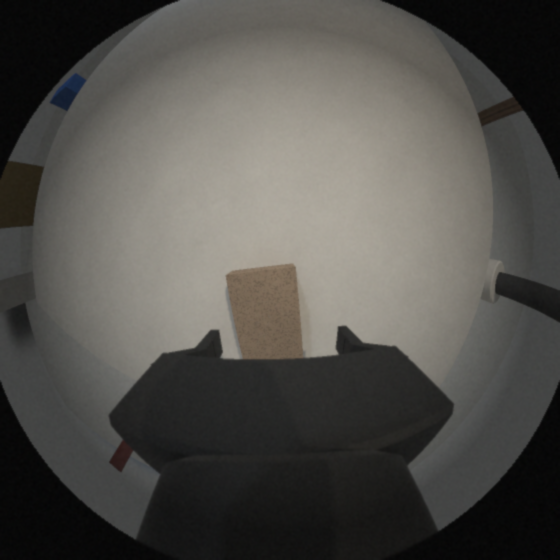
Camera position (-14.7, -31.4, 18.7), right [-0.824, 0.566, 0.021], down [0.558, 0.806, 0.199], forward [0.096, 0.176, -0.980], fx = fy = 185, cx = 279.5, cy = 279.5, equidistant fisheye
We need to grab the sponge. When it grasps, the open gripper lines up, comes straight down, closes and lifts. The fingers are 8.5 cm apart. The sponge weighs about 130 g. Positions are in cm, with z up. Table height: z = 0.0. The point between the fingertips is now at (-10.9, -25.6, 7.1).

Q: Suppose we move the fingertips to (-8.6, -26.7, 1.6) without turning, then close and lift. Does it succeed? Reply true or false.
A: false

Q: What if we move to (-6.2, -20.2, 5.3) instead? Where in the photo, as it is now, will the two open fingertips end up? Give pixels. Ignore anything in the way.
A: (227, 390) and (312, 389)

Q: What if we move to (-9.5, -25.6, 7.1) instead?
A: (207, 349) and (319, 348)

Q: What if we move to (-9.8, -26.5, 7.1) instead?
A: (203, 339) and (318, 338)

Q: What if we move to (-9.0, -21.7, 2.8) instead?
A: (243, 355) and (325, 352)

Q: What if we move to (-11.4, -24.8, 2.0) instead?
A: (243, 319) and (329, 316)

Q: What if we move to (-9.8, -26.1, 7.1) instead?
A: (206, 343) and (320, 342)
